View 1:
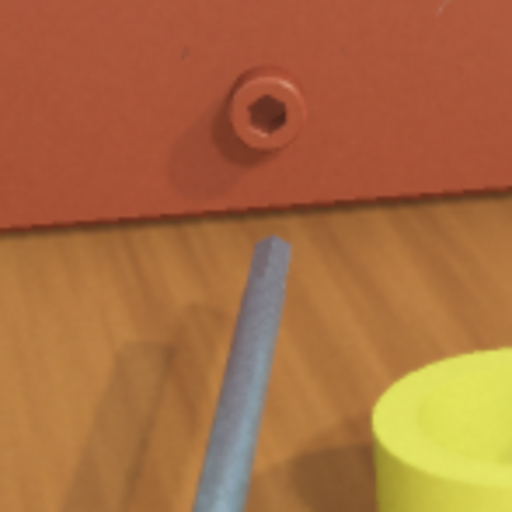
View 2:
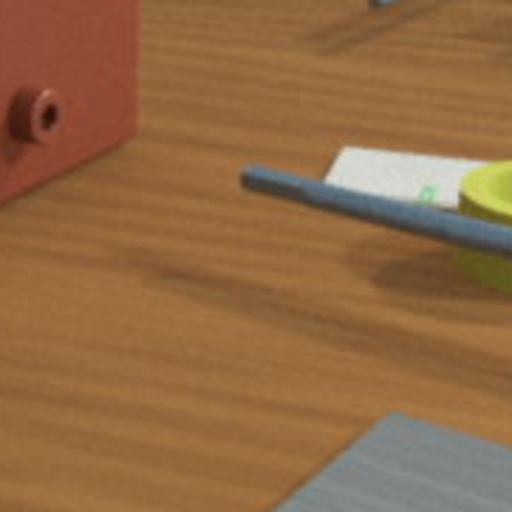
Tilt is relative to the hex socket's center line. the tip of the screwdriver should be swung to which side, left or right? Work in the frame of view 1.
left
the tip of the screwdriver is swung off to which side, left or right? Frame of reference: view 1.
right
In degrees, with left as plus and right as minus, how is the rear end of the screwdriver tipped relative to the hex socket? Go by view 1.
+5°
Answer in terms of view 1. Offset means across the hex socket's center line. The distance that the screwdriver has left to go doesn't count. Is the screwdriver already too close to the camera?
No
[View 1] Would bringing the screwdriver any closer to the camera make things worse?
No
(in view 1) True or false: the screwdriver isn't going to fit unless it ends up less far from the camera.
True
